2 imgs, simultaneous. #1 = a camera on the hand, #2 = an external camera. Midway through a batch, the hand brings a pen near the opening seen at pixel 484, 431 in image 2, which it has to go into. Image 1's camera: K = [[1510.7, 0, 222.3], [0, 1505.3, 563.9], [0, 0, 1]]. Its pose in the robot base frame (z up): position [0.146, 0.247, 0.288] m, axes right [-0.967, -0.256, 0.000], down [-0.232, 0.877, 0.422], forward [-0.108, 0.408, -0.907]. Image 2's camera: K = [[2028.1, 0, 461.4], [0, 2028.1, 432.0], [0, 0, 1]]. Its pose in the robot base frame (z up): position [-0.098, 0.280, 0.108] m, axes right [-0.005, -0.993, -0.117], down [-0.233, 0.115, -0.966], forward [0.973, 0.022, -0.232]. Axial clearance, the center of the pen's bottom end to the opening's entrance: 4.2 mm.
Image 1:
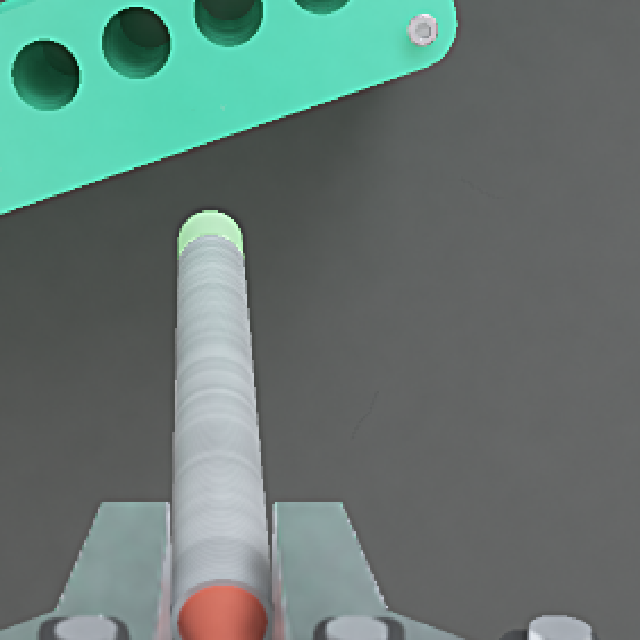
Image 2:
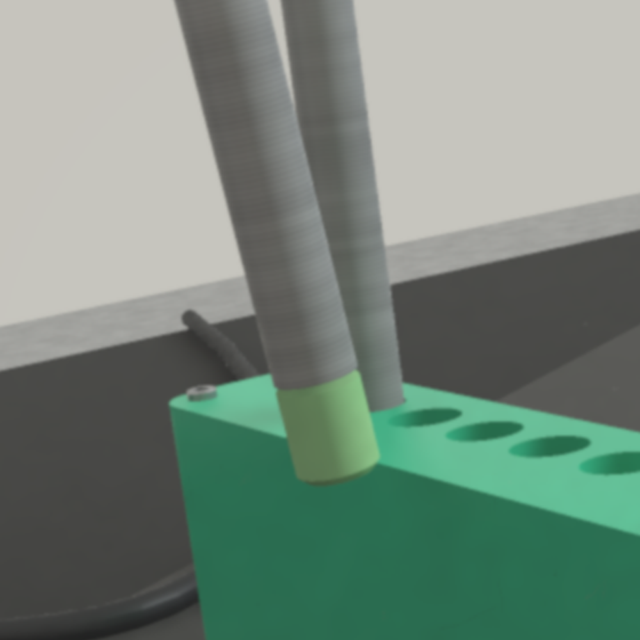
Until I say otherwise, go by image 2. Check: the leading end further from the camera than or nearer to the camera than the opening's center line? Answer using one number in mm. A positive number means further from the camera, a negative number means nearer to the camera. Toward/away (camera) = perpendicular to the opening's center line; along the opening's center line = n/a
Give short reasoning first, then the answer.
Leading end at (340, 473), opening at (484, 431)
Gap along the axis ≈ 4.2 mm
Pushed straight in, it lands at (344, 507)
Its miss has a component of 58.1 px nearer to the camera
Scale that way ≈ 1.95 px/mm
Offset = 58.1 / 1.95 = 29.8 mm
Answer: -29.8
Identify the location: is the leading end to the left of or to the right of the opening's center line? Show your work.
Leading end at (340, 473), opening at (484, 431)
Gap along the axis ≈ 4.2 mm
Pushed straight in, it lands at (344, 507)
Its miss has a component of 147.7 px to the left
Scale that way ≈ 7.92 px/mm
Offset = 147.7 / 7.92 = 18.6 mm
Answer: left
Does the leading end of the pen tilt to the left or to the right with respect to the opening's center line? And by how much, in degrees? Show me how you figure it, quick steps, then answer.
Leading end at (340, 473)
50 mm back along its center line: (234, 56)
If it were straight, that would be at (282, 47)
The difference has a component of 47.2 px to the left
At about 8.92 px/mm, that's 47.2 / 8.92 = 5.3 mm
Its rear end leans asin(5.3 / 50) = 6° that way, so its leading end points to the right
Answer: 6° right
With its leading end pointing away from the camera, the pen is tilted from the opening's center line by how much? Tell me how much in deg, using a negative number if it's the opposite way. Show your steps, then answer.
If it were straight, the pen would be seen about 76° from end-on
It's seen about 74° from end-on
Its rear end leans 76 - 74 = 2° nearer to the camera, so its leading end points further from the camera
Answer: 2
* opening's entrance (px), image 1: (46, 75)
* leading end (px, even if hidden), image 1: (210, 239)
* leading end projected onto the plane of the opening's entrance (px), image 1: (210, 234)
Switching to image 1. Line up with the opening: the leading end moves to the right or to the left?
left
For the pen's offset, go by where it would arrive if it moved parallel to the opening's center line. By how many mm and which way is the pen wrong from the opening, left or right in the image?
25.2 mm right
